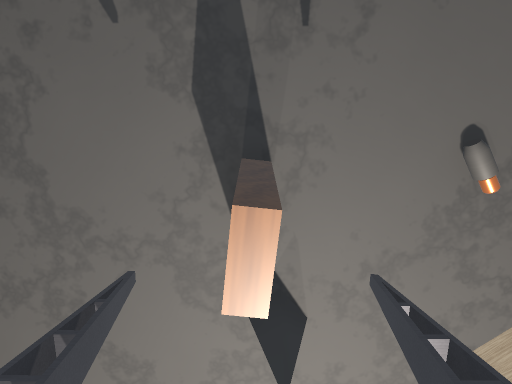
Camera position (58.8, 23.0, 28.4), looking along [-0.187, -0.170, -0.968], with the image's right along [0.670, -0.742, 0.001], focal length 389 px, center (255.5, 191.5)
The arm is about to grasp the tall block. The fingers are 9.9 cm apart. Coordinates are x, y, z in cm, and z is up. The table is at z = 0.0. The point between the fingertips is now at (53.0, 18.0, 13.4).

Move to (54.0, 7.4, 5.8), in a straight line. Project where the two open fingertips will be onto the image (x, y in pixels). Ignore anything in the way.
(309, 311) and (460, 313)

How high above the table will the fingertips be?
5.8 cm

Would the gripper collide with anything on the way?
Yes.

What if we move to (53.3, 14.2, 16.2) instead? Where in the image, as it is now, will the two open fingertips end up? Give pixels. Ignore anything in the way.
(200, 370) and (468, 373)

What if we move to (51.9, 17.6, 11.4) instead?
(139, 277) and (346, 279)
